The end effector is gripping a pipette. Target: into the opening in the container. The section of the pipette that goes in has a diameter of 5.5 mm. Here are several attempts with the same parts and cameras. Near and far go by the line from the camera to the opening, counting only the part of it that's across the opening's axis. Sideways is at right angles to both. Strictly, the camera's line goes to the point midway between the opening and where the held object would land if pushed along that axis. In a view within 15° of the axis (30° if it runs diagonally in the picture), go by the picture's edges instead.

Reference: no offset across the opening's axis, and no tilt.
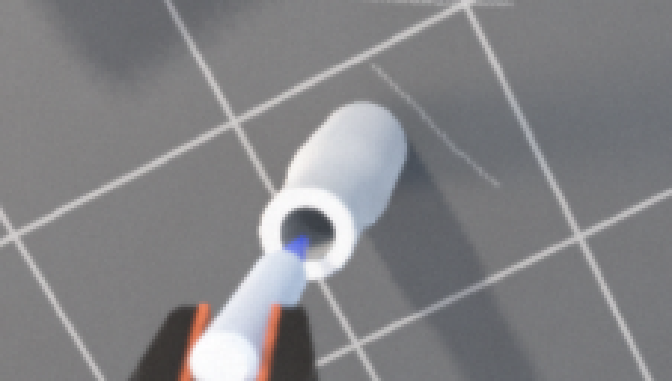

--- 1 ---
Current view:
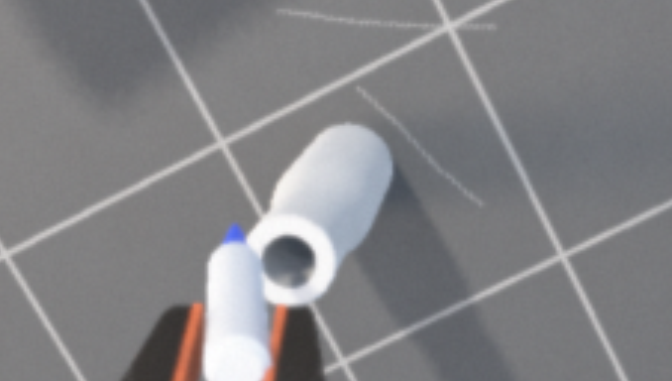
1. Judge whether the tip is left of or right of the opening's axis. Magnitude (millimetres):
6.4 mm left
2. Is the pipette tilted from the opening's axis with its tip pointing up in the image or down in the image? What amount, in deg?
2 degrees up
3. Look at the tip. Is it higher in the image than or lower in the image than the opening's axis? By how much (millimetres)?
6.7 mm higher
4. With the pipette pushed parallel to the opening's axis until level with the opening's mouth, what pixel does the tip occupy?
(244, 217)
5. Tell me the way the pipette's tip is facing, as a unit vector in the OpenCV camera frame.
[-0.18, -0.32, 0.93]

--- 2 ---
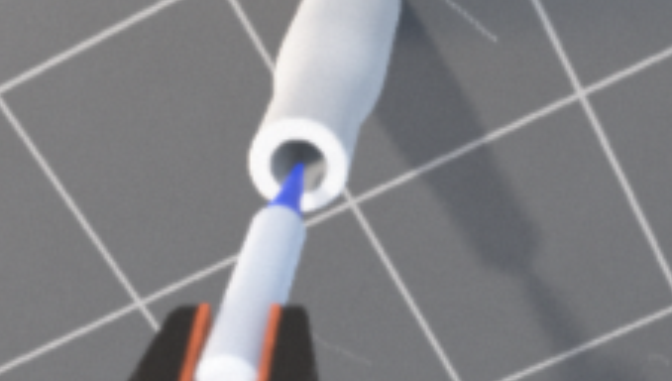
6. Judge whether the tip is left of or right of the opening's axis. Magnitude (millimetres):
0.2 mm right
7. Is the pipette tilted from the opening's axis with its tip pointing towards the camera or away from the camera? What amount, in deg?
0 degrees
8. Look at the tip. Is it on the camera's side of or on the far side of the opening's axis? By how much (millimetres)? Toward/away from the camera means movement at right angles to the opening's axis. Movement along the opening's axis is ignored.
0.1 mm to the camera's side
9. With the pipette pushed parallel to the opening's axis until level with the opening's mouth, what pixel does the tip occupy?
(300, 166)
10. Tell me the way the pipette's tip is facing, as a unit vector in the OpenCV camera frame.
[0.00, -0.49, 0.87]

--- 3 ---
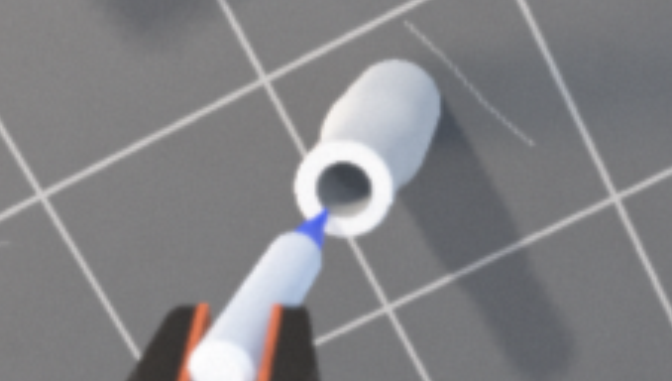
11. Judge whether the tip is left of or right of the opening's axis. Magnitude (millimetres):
2.7 mm left
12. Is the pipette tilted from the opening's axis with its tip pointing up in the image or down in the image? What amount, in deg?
4 degrees up
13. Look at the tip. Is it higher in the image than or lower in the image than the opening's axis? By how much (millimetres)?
3.1 mm lower
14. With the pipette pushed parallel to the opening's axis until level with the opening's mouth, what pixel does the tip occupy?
(326, 210)
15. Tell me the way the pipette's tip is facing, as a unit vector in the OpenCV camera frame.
[0.06, -0.37, 0.93]

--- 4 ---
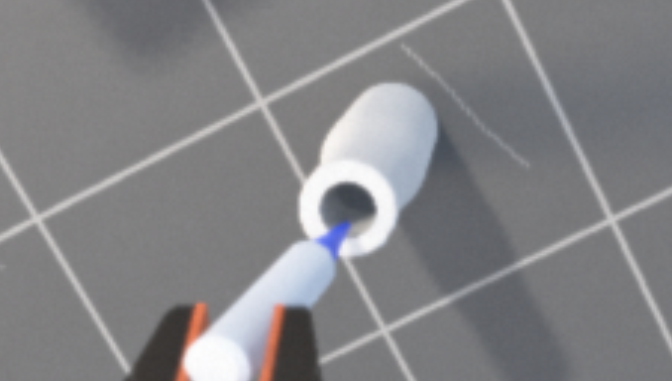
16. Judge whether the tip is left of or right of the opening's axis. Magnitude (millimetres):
0.2 mm left
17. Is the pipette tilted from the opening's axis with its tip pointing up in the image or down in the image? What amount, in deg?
2 degrees up
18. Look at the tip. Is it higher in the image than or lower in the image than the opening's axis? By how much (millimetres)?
2.3 mm lower
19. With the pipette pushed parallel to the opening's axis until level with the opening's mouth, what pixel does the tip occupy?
(346, 225)
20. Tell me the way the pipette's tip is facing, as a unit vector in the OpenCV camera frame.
[0.11, -0.33, 0.94]

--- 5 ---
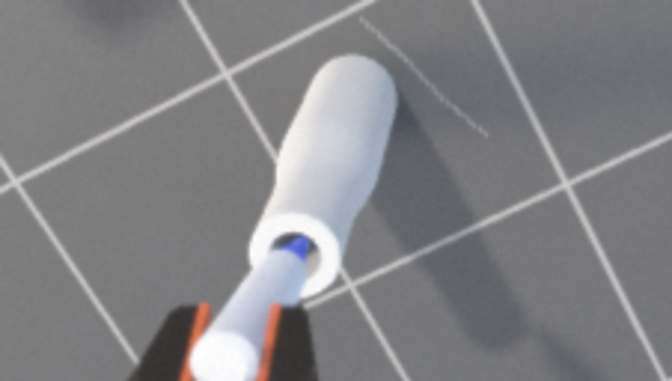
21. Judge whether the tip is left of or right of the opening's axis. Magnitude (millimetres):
0.4 mm right
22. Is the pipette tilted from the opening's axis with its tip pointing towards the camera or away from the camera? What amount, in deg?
9 degrees away
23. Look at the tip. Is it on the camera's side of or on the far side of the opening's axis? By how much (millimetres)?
8.0 mm to the camera's side
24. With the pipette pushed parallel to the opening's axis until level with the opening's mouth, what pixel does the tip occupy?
(313, 212)
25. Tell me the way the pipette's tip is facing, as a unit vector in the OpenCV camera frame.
[0.00, -0.29, 0.96]
